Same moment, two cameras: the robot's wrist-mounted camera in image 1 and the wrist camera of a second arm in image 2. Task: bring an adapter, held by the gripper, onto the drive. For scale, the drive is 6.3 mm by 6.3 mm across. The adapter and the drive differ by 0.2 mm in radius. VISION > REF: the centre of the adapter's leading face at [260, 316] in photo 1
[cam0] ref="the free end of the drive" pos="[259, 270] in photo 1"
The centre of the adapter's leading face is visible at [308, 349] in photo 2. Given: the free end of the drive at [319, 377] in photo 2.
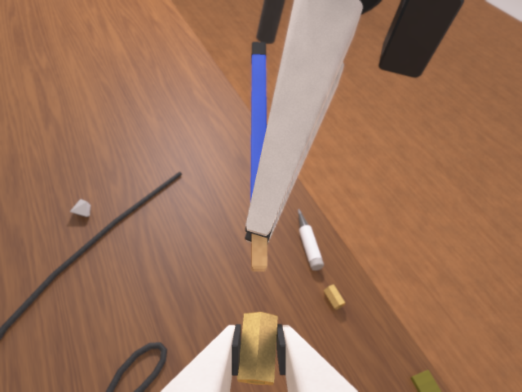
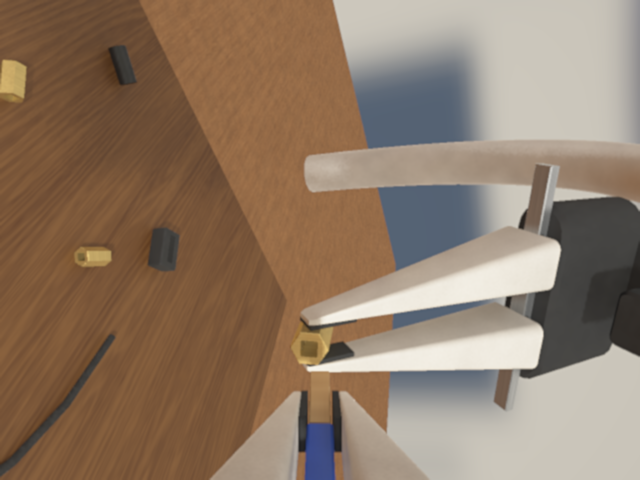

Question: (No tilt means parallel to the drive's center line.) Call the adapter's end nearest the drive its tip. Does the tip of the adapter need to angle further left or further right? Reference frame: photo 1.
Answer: Further left
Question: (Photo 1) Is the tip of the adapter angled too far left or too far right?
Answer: Too far right
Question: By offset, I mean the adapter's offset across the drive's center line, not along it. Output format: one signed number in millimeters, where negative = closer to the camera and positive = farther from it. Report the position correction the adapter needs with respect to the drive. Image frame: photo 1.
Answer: -4
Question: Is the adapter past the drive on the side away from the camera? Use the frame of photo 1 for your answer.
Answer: Yes
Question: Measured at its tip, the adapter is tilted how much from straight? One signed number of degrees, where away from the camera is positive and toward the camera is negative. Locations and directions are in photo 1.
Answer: +7°
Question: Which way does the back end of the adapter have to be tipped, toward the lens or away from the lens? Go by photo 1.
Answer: Away from the lens
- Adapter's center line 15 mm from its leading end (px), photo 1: [257, 358]
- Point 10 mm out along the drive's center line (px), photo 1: [259, 295]
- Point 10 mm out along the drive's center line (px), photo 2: [319, 361]
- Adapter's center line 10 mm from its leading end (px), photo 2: [312, 338]
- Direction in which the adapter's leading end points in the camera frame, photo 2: [-0.11, 0.20, -0.97]
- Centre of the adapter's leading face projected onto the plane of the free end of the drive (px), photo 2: [307, 375]
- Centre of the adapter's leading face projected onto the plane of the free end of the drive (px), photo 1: [260, 272]
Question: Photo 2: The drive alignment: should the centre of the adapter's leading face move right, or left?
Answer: Right
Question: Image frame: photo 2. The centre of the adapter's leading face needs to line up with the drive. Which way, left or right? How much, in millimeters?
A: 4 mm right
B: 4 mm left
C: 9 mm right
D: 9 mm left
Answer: A
